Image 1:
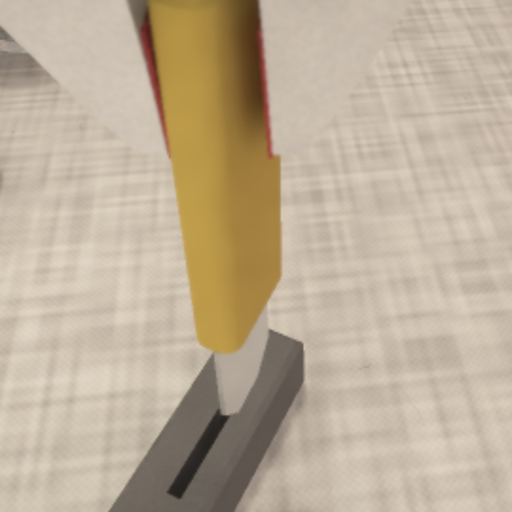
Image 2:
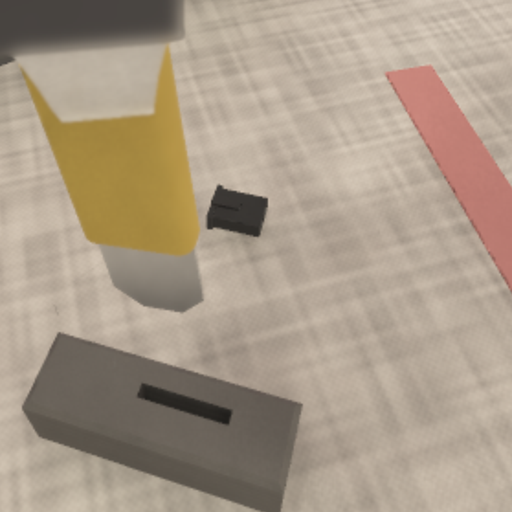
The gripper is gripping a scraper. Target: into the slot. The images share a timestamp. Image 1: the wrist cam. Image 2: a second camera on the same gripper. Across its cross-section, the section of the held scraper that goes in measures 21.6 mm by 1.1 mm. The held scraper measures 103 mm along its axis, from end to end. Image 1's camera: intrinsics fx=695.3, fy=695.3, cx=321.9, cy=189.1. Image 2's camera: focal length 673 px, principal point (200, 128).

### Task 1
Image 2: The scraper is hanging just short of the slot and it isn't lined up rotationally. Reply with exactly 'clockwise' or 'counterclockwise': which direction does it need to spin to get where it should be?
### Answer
clockwise
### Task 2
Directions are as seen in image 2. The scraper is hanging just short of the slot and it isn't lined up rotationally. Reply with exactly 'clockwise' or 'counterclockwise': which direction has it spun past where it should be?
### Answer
counterclockwise
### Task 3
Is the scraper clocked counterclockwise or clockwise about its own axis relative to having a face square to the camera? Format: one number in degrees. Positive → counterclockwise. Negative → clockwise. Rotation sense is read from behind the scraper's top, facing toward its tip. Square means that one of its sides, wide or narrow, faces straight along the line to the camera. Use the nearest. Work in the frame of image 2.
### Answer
-29
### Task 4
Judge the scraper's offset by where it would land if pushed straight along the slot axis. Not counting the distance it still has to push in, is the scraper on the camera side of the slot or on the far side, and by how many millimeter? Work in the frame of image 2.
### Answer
On the far side, 13 mm.
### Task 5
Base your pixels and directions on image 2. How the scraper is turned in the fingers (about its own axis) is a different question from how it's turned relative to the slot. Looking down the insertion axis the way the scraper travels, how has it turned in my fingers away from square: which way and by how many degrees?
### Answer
Clockwise, 21 degrees
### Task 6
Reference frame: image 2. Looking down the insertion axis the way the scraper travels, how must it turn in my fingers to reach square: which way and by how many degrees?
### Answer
Counterclockwise, 21 degrees
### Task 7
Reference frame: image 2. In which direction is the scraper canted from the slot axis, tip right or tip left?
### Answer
right
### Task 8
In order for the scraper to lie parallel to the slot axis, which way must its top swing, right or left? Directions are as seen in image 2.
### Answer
right
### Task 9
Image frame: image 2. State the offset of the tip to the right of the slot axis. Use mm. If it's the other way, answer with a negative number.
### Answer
-2
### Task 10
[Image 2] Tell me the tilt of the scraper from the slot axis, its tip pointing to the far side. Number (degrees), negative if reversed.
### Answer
-1
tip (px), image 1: (247, 393)
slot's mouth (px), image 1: (200, 451)
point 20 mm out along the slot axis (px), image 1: (190, 413)
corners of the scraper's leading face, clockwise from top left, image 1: (255, 375), (257, 376), (238, 411), (236, 411)
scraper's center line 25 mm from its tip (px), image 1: (242, 325)
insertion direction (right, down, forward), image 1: [-0.01, 0.70, 0.71]
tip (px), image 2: (163, 308)
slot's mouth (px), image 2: (184, 403)
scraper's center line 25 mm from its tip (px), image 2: (147, 249)
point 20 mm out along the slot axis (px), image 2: (179, 370)
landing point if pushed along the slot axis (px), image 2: (170, 355)
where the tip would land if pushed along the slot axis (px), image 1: (254, 442)
